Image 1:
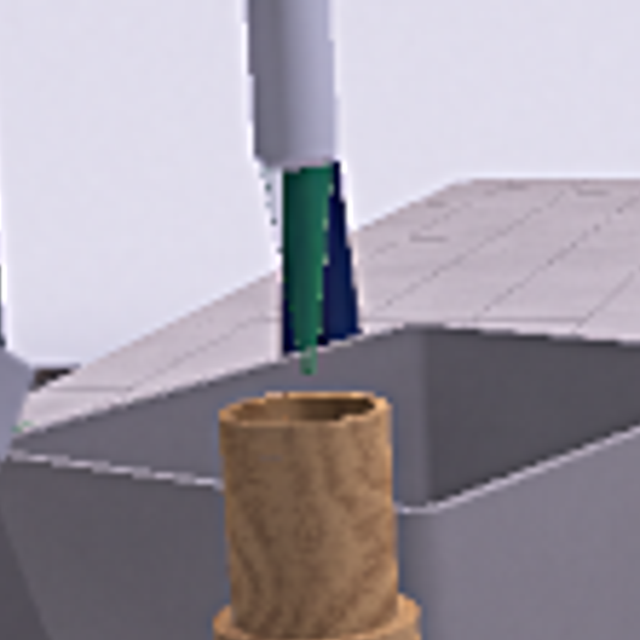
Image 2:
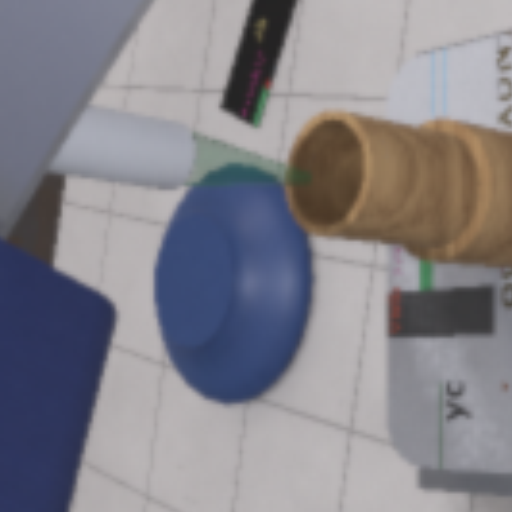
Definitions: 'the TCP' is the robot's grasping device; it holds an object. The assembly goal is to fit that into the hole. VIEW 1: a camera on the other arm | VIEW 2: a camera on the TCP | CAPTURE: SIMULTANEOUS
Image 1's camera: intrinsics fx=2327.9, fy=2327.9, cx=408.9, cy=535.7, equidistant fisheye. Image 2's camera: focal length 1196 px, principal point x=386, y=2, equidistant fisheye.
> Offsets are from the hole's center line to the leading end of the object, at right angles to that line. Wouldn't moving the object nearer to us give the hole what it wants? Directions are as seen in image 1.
No
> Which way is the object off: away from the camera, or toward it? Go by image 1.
toward
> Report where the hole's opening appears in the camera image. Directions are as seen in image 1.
x=303, y=409
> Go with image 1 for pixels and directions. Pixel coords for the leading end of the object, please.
x=308, y=372
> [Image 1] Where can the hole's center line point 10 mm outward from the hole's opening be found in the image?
x=297, y=310
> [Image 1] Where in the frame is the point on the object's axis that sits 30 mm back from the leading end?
x=291, y=70
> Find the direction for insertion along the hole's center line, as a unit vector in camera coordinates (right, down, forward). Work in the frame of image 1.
[0.05, 0.96, 0.26]
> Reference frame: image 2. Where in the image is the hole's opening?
x=326, y=173
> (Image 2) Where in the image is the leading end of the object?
x=308, y=178
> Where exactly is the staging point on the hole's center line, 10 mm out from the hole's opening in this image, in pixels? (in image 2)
x=269, y=163
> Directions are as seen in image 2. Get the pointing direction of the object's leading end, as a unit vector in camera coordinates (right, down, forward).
[0.70, 0.21, 0.68]
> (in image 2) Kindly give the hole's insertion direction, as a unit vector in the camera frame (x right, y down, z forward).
[0.70, 0.21, 0.68]
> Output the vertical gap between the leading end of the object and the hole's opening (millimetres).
4.0 mm
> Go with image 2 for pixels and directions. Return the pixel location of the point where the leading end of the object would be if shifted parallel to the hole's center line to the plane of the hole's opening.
x=331, y=181
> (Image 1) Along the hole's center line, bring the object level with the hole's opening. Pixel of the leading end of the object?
x=310, y=411
